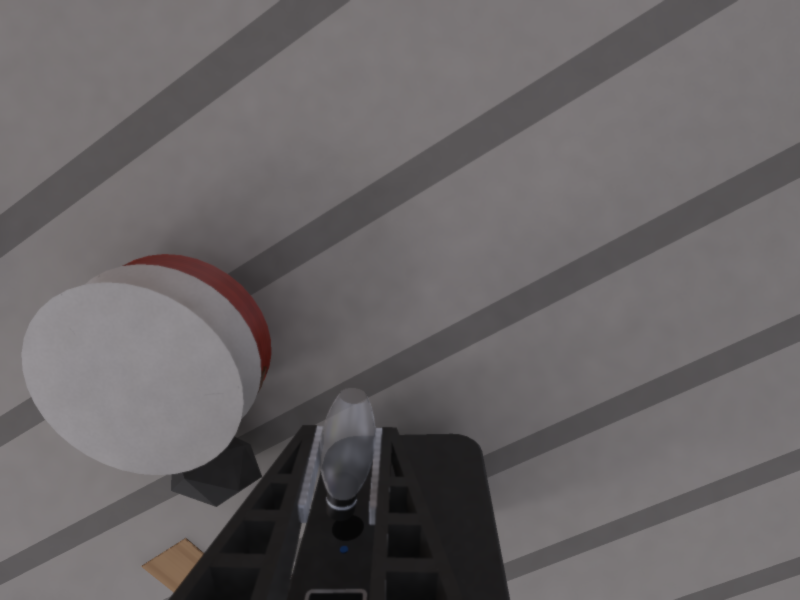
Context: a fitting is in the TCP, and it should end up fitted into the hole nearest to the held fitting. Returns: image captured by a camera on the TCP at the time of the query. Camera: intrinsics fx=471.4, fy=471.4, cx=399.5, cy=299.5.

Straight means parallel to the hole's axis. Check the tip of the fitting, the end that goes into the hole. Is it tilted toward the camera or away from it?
Away from it
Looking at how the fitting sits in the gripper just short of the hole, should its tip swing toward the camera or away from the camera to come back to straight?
Its tip should swing 3° toward the camera.
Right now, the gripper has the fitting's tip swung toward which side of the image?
Left
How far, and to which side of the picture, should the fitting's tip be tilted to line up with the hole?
11° to the right
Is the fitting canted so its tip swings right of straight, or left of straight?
Left
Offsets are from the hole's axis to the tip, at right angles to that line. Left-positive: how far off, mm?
1.4 mm
